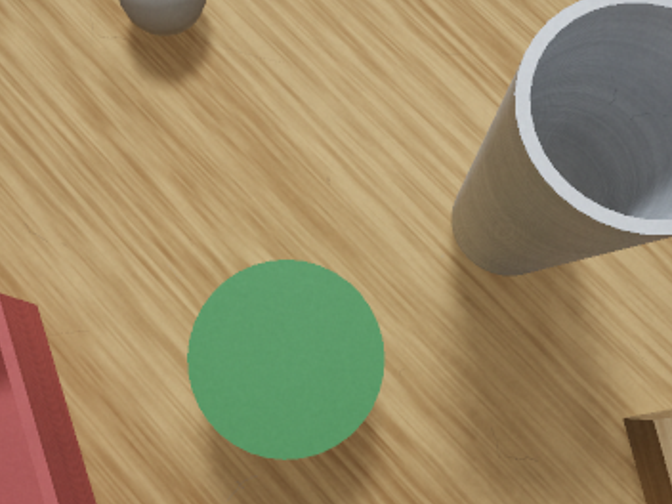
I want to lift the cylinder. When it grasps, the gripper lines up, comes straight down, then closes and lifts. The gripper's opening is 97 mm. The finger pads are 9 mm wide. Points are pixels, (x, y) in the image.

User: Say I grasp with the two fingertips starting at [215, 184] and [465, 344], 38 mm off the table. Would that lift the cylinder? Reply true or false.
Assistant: false
